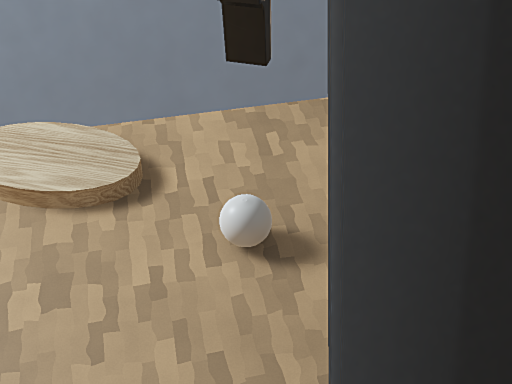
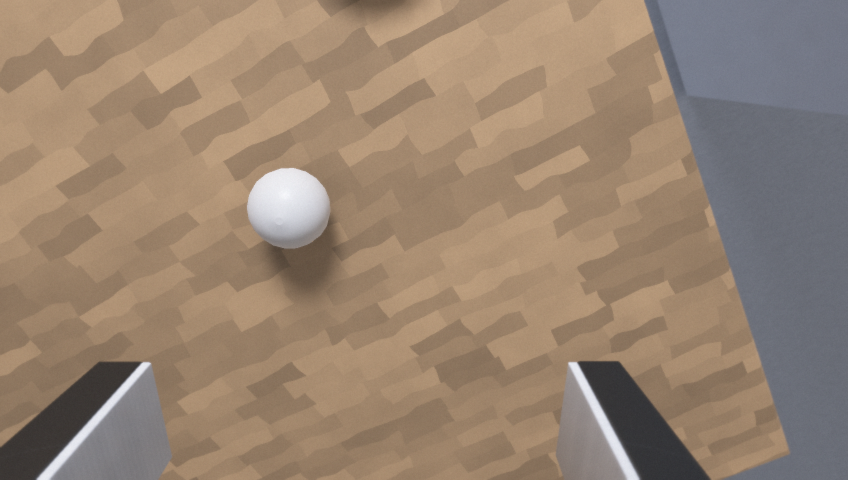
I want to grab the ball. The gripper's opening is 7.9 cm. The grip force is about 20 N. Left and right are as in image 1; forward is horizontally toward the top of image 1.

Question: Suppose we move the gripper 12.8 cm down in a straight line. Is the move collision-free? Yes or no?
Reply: No
